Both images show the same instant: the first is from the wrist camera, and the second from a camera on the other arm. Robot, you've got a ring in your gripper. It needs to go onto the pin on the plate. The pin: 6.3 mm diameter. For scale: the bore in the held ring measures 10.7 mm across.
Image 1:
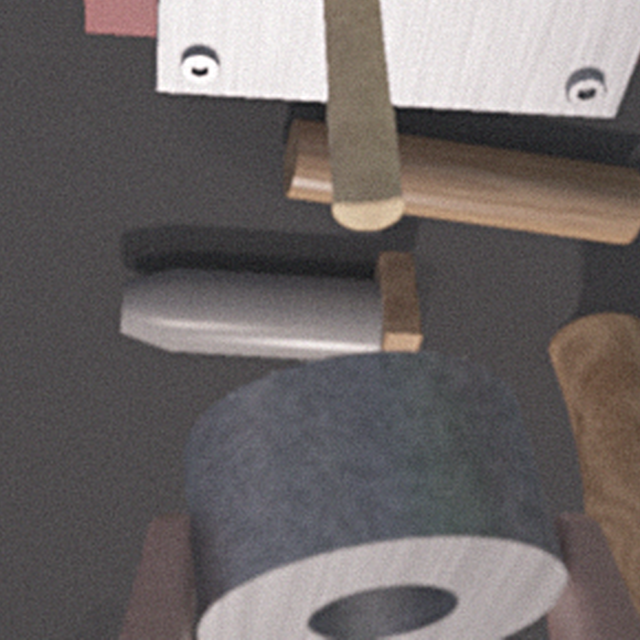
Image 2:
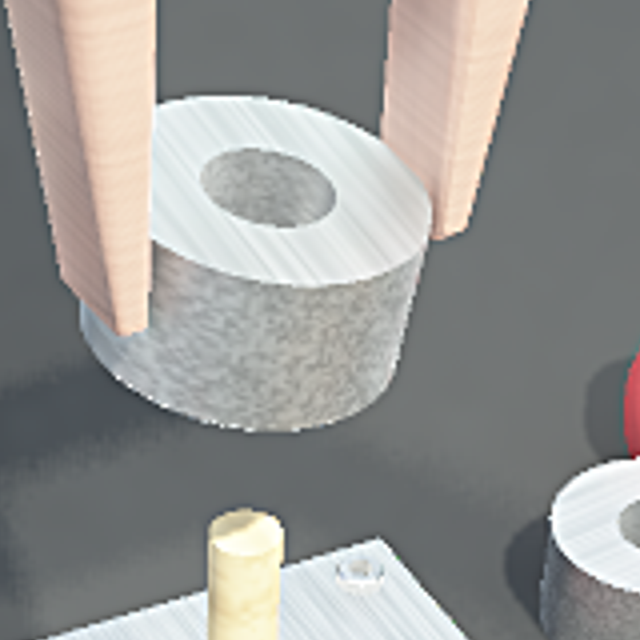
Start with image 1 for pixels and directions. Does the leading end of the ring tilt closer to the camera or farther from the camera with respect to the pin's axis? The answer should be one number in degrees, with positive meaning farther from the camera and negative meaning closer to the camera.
-5

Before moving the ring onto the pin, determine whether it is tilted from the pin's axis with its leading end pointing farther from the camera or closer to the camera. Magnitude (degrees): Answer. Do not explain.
Closer, 5 degrees
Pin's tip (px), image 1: (368, 206)
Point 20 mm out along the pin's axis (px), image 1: (384, 402)
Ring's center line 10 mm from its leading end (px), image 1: (373, 564)
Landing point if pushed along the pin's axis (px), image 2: (230, 553)

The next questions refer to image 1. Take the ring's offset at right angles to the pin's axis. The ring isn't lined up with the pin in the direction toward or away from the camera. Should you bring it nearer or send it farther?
Nearer

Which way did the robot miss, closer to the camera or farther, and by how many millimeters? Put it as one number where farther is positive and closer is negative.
+1.5 mm
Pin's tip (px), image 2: (245, 532)

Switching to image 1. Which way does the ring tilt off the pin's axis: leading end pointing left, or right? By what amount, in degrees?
Left, 7 degrees

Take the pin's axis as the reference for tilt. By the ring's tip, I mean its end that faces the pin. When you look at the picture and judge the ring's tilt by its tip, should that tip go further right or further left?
The tip should go further right.
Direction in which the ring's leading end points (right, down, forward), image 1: [-0.11, -0.74, 0.66]
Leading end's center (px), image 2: (237, 334)
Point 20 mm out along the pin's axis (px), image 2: (253, 333)
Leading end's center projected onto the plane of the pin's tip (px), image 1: (337, 219)
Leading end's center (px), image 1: (350, 435)

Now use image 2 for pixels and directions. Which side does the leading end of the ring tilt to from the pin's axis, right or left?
Left

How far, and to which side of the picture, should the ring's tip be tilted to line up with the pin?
9° to the right
